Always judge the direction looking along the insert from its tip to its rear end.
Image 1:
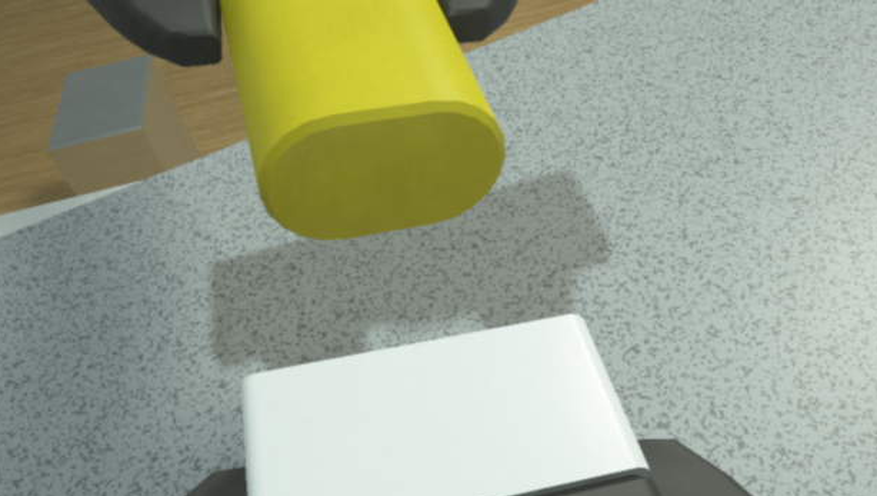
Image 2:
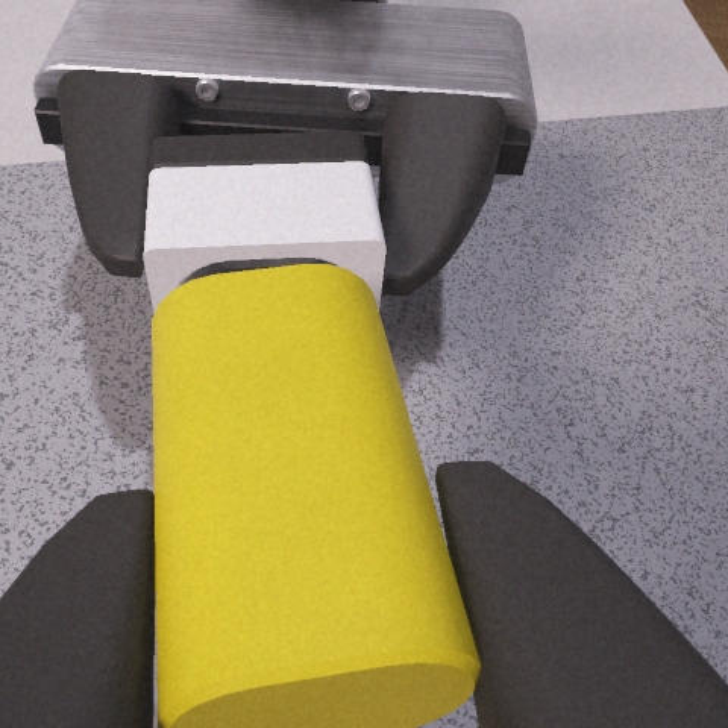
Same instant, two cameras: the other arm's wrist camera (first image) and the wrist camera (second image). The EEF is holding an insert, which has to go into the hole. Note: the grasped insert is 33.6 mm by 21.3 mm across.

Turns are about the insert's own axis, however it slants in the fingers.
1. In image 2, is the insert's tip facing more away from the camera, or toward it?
Away
